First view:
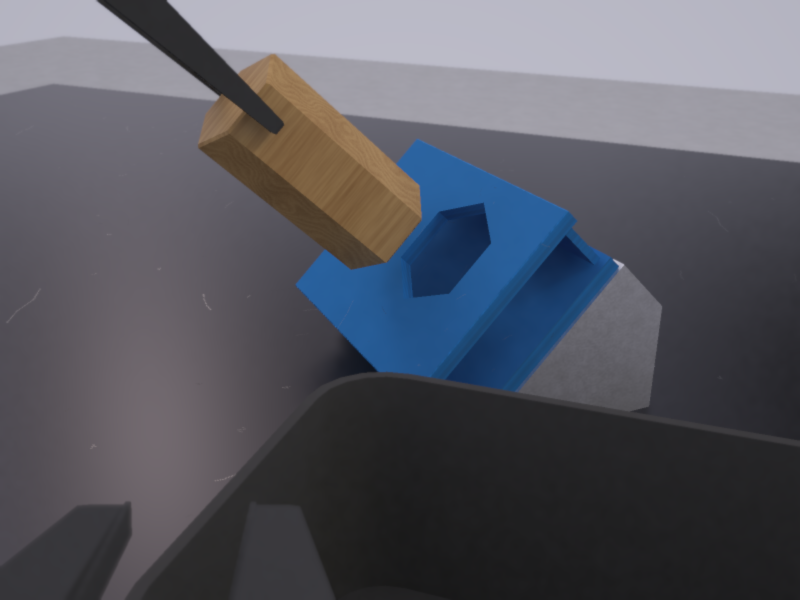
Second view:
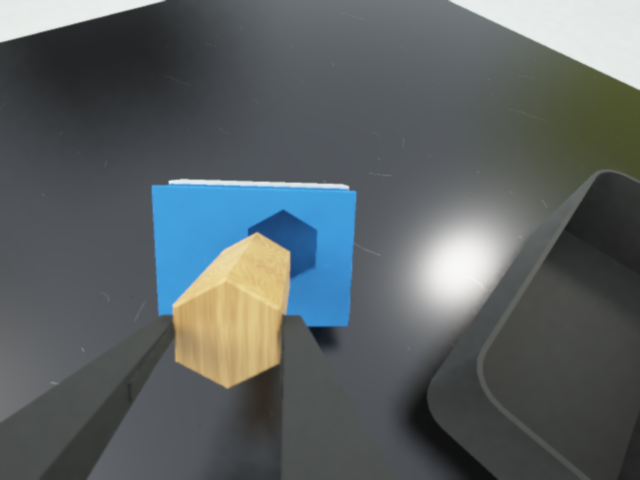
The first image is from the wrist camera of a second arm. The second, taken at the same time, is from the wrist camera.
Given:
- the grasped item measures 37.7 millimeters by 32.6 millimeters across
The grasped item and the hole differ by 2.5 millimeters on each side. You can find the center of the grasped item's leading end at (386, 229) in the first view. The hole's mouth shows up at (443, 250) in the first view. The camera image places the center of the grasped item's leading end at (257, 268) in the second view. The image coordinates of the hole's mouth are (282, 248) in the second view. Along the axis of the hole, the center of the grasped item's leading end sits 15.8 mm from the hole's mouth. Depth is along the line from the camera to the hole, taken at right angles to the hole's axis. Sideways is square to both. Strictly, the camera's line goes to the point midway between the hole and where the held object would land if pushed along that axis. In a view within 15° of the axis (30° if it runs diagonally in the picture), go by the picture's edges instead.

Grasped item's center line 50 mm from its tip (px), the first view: (281, 139)
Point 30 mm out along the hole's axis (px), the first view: (387, 199)
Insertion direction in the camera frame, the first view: [0.64, 0.53, 0.55]
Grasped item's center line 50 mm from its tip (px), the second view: (238, 309)
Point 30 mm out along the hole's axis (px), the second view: (281, 263)
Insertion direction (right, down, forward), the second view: [-0.07, -0.20, 0.98]
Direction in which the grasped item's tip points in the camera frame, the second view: [-0.02, -0.21, 0.98]
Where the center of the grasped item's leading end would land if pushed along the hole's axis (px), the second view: (259, 260)
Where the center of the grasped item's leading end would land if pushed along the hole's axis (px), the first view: (415, 254)
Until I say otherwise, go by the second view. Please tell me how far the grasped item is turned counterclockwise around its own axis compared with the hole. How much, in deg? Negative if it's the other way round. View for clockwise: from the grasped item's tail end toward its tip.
0
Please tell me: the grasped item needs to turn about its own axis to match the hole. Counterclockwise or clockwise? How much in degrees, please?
0°
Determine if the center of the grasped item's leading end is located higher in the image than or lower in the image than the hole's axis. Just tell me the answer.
Lower
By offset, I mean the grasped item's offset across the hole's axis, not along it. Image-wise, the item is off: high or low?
Low
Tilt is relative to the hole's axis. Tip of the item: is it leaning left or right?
Right.
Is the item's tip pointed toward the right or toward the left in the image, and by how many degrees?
Toward the right, 3°
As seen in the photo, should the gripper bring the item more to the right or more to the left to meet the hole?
It should bring it more to the right.
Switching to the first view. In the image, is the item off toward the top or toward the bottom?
Bottom
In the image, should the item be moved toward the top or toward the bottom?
Top
